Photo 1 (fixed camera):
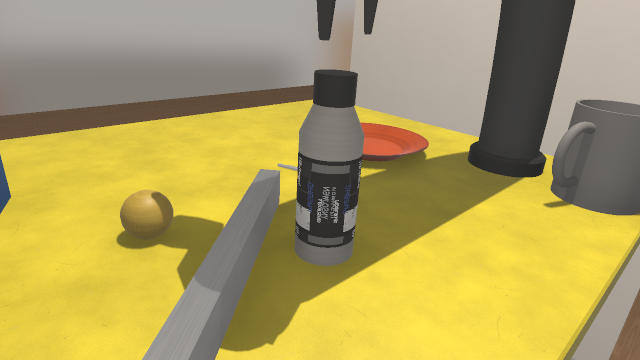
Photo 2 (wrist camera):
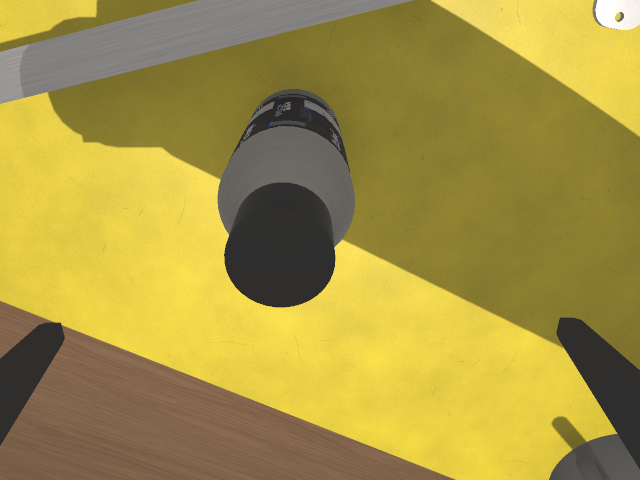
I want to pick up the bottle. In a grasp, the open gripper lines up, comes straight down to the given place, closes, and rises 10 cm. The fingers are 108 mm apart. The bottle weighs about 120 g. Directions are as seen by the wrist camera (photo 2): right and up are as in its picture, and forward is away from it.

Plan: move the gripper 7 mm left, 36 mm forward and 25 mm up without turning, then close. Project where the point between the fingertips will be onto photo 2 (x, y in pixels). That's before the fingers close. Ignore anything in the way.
(289, 219)

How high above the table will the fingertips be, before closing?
110 mm

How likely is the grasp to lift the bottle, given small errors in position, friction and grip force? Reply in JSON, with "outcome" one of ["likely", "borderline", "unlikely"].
{"outcome": "likely"}

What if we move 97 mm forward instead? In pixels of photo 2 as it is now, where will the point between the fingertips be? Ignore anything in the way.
(315, 287)

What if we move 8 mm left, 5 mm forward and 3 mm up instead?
(278, 310)
